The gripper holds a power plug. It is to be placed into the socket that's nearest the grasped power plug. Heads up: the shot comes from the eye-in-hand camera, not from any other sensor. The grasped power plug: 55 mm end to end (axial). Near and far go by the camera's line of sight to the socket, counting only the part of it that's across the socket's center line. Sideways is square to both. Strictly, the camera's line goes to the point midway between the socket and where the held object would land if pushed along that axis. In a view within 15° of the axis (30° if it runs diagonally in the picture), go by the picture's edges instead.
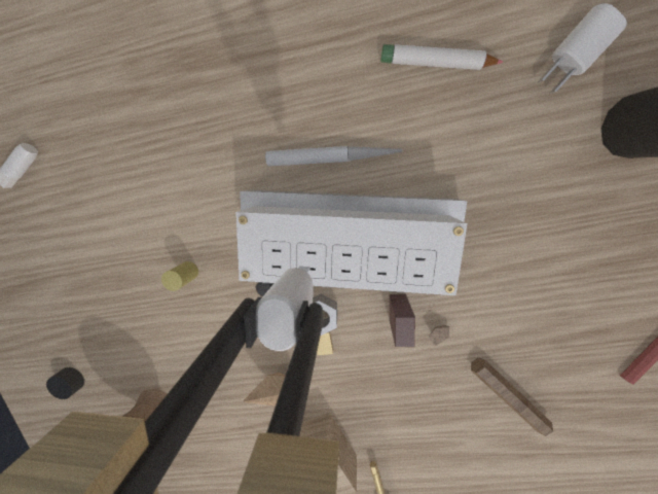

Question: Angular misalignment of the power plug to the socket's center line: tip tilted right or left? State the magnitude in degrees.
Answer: right, 2°

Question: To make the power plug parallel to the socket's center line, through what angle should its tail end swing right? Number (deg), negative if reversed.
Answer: +2

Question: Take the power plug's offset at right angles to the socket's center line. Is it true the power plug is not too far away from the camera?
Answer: Yes

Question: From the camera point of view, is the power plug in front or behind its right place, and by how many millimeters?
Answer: In front, 3.5 mm

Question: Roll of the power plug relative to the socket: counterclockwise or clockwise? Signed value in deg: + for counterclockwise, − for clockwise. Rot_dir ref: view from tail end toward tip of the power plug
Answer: 0

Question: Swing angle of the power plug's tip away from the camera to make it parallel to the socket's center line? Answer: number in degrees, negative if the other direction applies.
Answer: +1

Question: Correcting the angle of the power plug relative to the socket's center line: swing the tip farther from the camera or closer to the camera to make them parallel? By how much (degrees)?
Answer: farther, 1°
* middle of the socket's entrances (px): x=311, y=261
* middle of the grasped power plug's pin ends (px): x=304, y=277
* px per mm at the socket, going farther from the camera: 1.3
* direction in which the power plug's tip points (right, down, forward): [0.13, -0.24, 0.96]
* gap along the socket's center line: 40.3 mm
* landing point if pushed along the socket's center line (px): x=314, y=257
